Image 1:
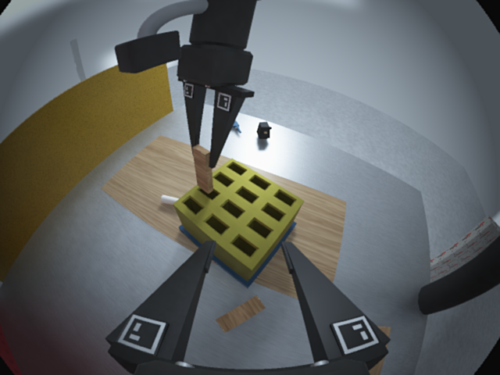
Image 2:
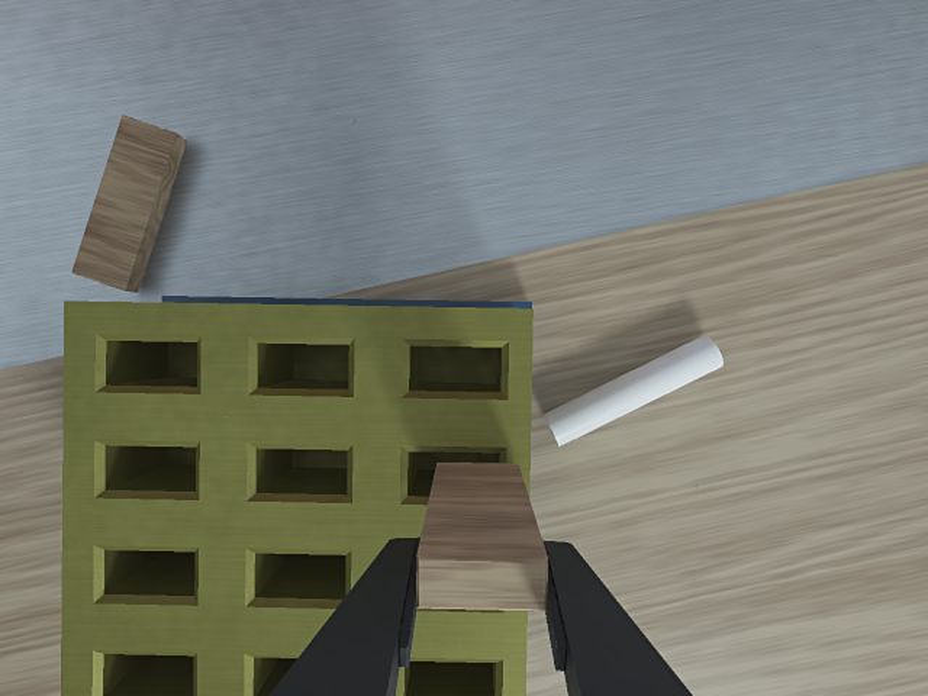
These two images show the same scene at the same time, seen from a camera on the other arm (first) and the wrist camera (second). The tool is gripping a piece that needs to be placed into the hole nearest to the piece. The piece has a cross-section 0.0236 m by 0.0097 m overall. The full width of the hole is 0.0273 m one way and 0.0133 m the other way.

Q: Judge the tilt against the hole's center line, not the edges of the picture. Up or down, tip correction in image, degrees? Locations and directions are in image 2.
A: Down 3°

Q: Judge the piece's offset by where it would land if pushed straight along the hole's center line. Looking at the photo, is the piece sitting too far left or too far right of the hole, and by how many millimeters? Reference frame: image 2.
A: Too far right, 7 mm
